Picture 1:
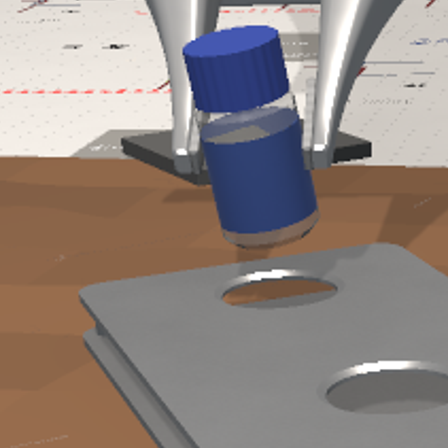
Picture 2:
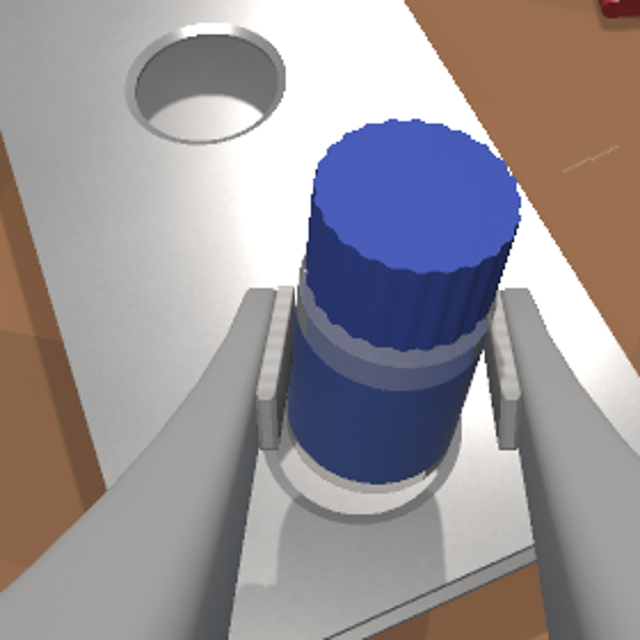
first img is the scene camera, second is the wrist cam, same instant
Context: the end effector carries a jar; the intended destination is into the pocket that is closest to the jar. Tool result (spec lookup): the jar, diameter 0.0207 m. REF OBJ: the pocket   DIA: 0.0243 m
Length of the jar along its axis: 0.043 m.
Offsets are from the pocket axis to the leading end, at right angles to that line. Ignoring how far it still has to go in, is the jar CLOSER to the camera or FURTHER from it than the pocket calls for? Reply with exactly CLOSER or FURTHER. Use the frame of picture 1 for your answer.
FURTHER
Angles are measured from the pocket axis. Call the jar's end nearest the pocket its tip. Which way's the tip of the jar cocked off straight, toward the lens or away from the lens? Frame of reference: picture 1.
Away
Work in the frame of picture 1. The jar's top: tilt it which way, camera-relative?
Away from the camera.
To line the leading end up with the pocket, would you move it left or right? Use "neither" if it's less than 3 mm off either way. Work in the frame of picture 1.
neither
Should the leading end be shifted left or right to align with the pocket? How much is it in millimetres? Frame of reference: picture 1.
0.6 mm right
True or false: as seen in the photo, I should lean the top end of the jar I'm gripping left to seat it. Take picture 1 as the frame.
False
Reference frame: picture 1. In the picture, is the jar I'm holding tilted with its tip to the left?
No
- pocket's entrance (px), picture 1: [279, 288]
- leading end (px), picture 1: [273, 233]
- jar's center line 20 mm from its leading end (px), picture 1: [253, 145]
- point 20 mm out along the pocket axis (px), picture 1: [273, 196]
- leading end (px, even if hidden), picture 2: [368, 425]
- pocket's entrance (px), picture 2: [361, 425]
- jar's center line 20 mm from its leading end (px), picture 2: [388, 332]
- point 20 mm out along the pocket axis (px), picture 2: [357, 359]
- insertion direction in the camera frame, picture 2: [0.00, 0.54, 0.84]
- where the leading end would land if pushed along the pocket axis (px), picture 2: [370, 457]
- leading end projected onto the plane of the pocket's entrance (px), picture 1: [276, 282]
